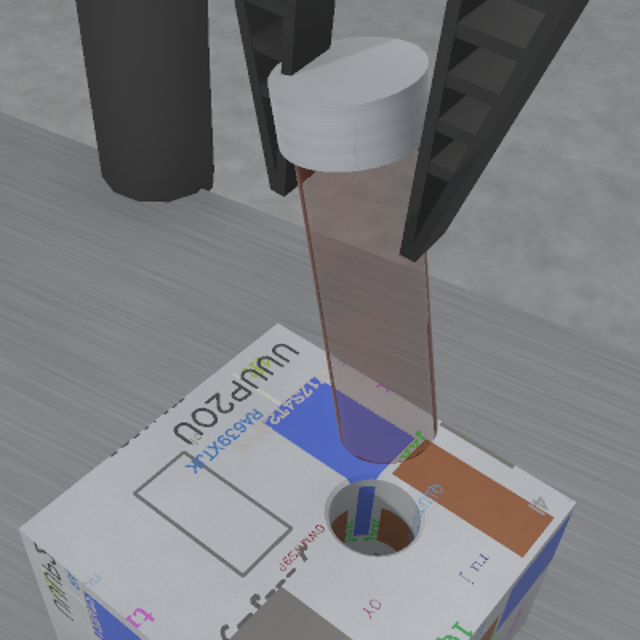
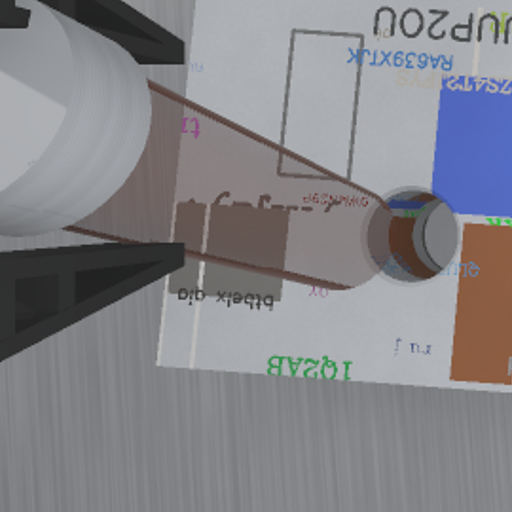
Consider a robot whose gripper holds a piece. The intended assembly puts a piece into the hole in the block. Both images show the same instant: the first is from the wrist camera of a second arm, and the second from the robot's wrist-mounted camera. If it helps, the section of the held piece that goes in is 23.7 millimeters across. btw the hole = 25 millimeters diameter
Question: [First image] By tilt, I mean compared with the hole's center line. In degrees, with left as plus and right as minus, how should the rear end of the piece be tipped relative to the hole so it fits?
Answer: -11°
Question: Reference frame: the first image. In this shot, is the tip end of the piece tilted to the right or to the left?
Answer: It's tilted to the right.
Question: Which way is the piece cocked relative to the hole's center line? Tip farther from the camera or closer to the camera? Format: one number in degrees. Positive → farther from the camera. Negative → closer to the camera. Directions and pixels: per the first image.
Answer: -4
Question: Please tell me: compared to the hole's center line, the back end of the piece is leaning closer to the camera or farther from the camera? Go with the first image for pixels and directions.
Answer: farther
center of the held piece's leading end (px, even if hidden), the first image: (388, 431)
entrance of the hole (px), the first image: (375, 513)
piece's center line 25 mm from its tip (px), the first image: (379, 351)
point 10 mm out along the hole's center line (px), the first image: (378, 491)
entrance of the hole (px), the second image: (410, 236)
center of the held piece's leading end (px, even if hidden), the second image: (346, 238)
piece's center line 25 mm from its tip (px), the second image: (280, 215)
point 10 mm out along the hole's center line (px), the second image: (394, 236)
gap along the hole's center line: 35 mm
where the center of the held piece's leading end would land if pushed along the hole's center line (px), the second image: (411, 236)
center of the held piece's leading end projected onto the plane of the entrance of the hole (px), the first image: (375, 513)
